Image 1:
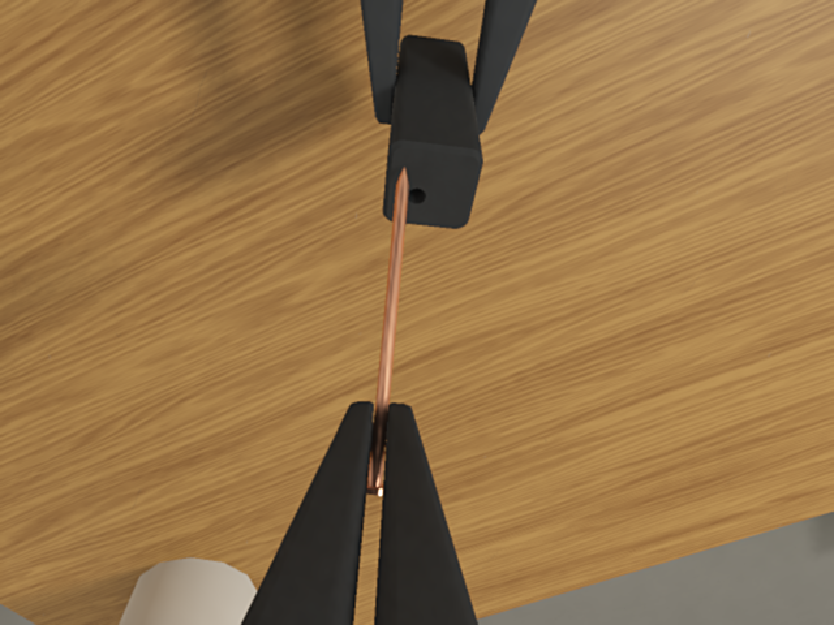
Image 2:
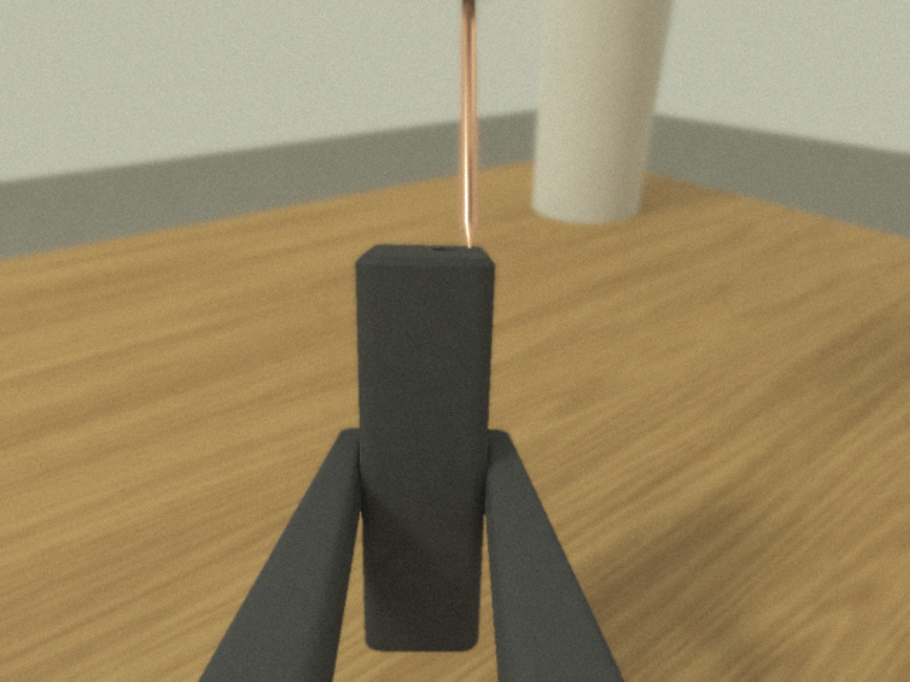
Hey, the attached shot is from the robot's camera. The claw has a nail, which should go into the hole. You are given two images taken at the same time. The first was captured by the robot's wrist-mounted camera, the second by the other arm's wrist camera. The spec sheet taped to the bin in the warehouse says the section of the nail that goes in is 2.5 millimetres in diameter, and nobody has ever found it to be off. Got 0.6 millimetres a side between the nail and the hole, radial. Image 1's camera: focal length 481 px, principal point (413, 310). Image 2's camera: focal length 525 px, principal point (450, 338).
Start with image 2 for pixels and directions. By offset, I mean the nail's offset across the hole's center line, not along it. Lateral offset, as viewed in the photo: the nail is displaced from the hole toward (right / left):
Right

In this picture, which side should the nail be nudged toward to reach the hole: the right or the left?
It should be nudged toward the left.

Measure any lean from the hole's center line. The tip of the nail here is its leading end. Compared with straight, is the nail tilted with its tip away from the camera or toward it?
It's tilted with its tip toward the camera.

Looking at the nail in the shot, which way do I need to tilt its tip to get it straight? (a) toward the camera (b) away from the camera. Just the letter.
b

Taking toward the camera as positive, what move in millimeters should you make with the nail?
-7 mm
